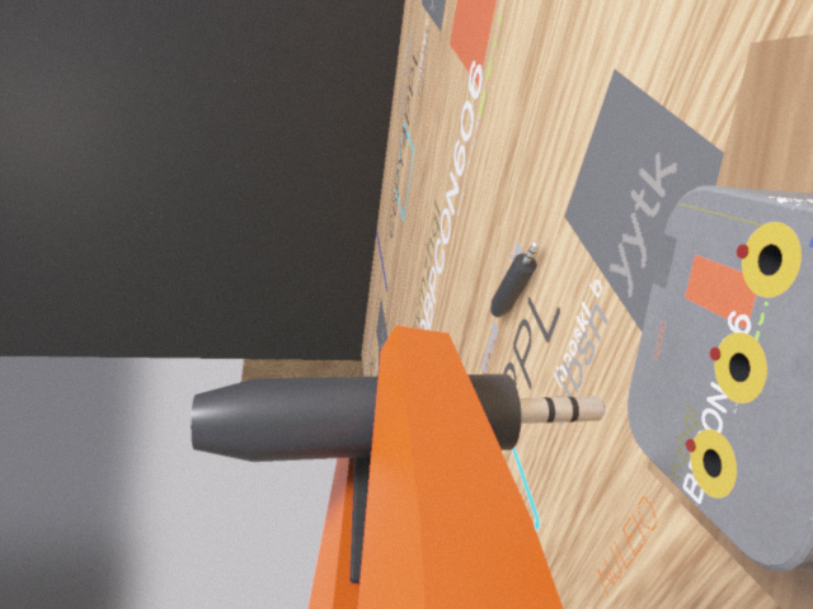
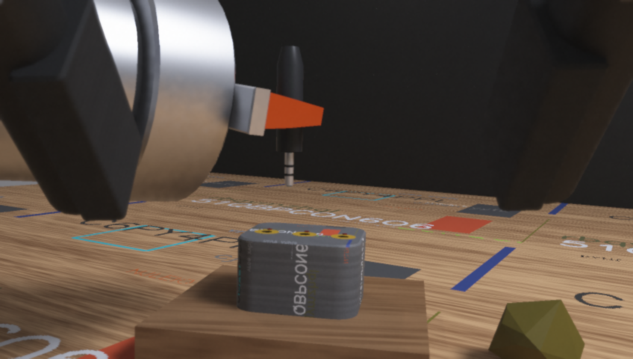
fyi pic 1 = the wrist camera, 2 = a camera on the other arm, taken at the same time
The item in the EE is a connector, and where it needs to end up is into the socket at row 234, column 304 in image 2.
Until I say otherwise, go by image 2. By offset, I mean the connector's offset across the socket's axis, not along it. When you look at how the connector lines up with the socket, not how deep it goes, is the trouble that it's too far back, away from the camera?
Yes
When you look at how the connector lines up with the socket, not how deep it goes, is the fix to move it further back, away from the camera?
No
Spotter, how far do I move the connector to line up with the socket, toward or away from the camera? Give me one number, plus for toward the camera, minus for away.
+3.3 mm
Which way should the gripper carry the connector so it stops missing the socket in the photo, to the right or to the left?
It should carry it to the right.
